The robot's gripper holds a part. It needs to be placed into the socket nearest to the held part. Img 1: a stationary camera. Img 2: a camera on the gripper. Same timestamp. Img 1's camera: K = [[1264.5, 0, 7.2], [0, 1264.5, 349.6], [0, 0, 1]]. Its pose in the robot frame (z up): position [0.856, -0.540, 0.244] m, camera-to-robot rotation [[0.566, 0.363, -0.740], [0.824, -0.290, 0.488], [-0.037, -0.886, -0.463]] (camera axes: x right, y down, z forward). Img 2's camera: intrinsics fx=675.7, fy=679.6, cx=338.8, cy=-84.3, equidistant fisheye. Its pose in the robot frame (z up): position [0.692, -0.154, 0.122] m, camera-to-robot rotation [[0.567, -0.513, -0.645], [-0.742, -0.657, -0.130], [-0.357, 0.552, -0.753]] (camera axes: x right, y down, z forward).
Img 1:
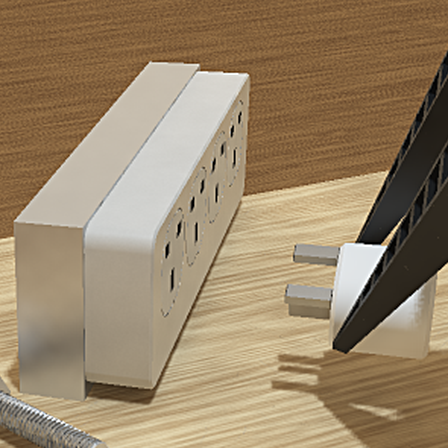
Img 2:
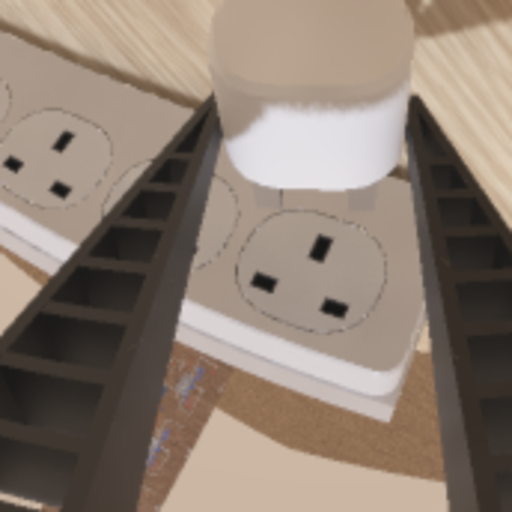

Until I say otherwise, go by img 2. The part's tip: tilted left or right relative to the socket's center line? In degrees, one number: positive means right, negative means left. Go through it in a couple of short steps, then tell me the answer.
Tip at (316, 171)
50 mm back along its center line: (311, 33)
If it were straight, that would be at (311, 33)
The difference has a component of 0.2 px left
At about 5.13 px/mm, that's 0.2 / 5.13 = 0.0 mm
Its rear end leans asin(0.0 / 50) = 0° that way
So: 0

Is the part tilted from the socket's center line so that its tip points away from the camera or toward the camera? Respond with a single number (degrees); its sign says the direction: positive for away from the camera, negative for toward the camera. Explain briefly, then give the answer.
Tip at (316, 171)
50 mm back along its center line: (311, 33)
If it were straight, that would be at (311, 33)
The difference has a component of 0.0 px toward the camera
At about 3.71 px/mm, that's 0.0 / 3.71 = 0.0 mm
Its rear end leans asin(0.0 / 50) = 0° that way
So: 0

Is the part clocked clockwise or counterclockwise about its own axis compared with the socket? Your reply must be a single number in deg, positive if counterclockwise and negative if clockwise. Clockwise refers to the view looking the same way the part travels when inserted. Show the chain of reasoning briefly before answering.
Across its tip, its midline runs from (260, 169) to (373, 171)
Matched to the socket, that would run from (265, 153) to (370, 188)
So it's rolled about 20° counterclockwise
So: +20

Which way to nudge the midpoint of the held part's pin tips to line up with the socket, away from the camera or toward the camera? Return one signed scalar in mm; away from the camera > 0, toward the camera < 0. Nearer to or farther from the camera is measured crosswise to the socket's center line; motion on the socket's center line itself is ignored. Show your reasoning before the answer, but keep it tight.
Img 2: tip at (316, 171), socket at (311, 268)
Img 1: tip at (289, 290), socket at (172, 262)
Let g be the gap along the axis, d the offset away from img 2's camera, and s the offset to the right in img 2
s ≈ 2.9 mm
In img 2 it looks 24.5 mm out along the axis: 0.41 g + 0.91 d - 0.02 s = 24.5
In img 1 it looks 44.7 mm out along the axis: 0.98 g + 0.13 d - 0.12 s = 44.7
Solving: g = 45.1 mm, d = 6.7 mm
So: -6.7

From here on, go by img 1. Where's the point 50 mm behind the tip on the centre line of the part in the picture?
(427, 304)

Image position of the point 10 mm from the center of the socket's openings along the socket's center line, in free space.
(198, 264)

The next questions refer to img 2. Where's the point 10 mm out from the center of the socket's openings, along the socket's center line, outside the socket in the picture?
(310, 254)

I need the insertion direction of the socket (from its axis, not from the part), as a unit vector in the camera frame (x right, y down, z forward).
[0.00, 0.81, 0.59]

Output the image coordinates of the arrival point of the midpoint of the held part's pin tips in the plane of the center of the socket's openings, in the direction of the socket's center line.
(319, 248)

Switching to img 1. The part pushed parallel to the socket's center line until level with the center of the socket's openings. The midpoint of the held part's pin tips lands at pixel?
(172, 279)
